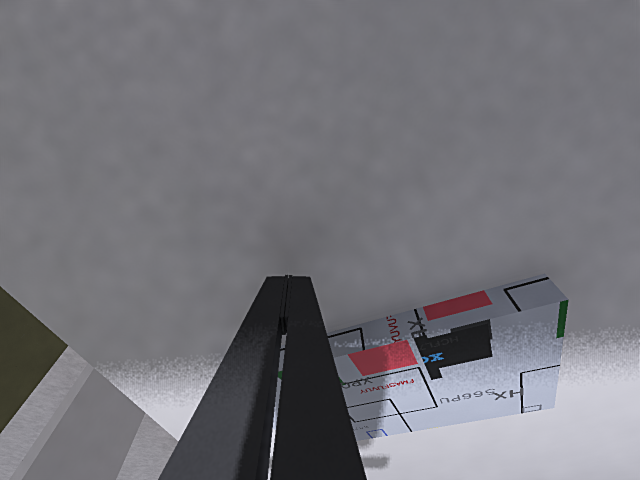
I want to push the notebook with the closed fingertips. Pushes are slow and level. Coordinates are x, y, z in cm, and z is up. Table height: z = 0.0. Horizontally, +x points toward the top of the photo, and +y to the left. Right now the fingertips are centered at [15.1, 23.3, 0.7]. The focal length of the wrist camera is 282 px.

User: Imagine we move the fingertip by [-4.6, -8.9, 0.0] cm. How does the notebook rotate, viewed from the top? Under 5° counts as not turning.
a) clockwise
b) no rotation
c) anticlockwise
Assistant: a
